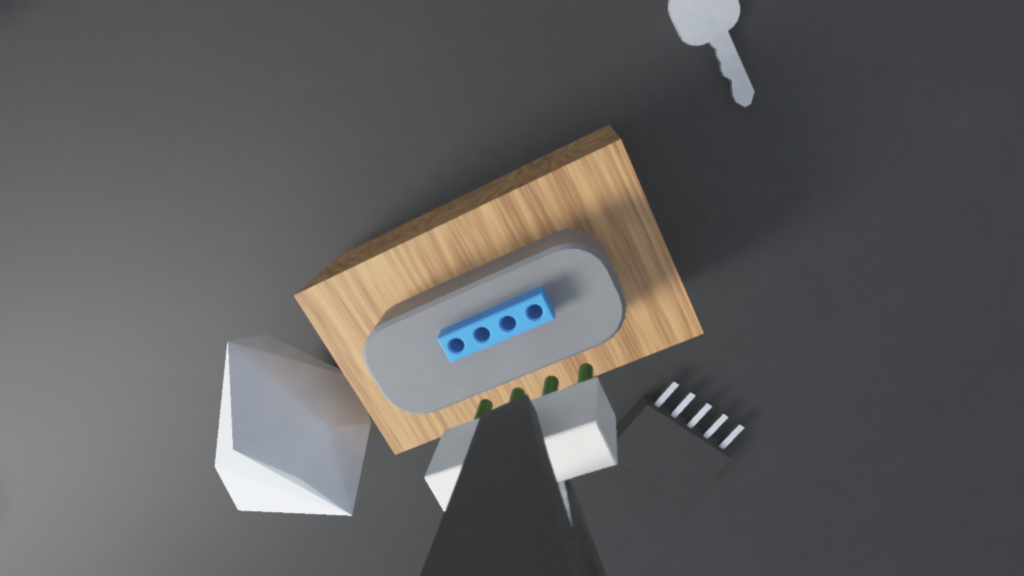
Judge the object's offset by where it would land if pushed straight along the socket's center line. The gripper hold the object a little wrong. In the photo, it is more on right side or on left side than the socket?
Right side
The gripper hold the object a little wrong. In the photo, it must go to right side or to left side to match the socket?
Left side
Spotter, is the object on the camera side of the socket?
Yes
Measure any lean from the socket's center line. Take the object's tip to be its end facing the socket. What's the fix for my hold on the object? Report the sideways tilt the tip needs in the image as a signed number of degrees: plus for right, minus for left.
-4°
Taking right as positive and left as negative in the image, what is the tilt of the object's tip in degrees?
4°
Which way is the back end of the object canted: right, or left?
It's canted left.
